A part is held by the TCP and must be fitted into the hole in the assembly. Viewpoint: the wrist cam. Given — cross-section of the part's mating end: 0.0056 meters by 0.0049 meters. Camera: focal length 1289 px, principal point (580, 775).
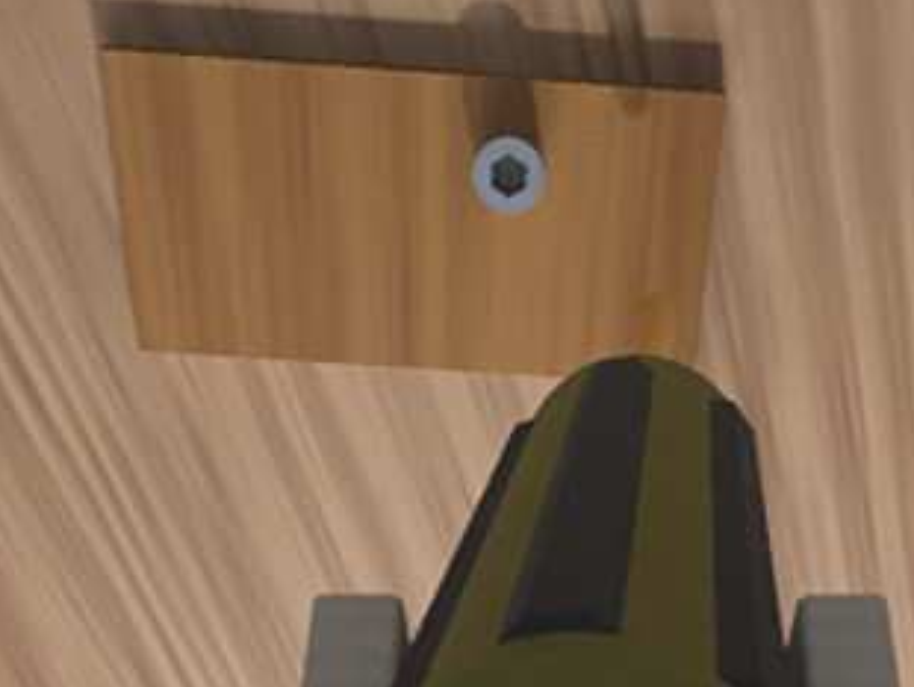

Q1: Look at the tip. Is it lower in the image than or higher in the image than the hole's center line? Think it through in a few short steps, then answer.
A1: Tip at (658, 308), hole at (508, 176)
Gap along the axis ≈ 11.2 mm
Pushed straight in, it lands at (655, 289)
Its miss has a component of 112.8 px toward the bottom of the picture
Scale that way ≈ 6.67 px/mm
Offset = 112.8 / 6.67 = 16.9 mm
=> lower

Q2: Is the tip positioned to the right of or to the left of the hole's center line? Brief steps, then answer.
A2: Tip at (658, 308), hole at (508, 176)
Gap along the axis ≈ 11.2 mm
Pushed straight in, it lands at (655, 289)
Its miss has a component of 146.8 px to the right
Scale that way ≈ 6.3 px/mm
Offset = 146.8 / 6.3 = 23.3 mm
=> right

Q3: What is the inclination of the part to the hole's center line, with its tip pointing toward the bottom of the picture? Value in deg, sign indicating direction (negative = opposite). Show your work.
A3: Tip at (658, 308)
50 mm back along its center line: (648, 382)
If it were straight, that would be at (678, 422)
The difference has a component of 38.3 px toward the top of the picture
At about 8.01 px/mm, that's 38.3 / 8.01 = 4.8 mm
Its tail end leans asin(4.8 / 50) = 6° that way, so its tip points toward the bottom of the picture
=> 6

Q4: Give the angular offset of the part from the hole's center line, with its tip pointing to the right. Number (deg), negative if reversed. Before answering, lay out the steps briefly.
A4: Tip at (658, 308)
50 mm back along its center line: (648, 382)
If it were straight, that would be at (678, 422)
The difference has a component of 31.4 px to the left
At about 8.14 px/mm, that's 31.4 / 8.14 = 3.9 mm
Its tail end leans asin(3.9 / 50) = 4° that way, so its tip points to the right
=> 4

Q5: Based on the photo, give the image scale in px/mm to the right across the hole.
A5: 6.5

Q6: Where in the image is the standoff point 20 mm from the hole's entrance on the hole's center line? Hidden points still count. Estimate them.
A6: (502, 204)

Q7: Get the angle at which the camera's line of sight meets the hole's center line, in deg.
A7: 11°

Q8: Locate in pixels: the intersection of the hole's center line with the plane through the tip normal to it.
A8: (505, 191)
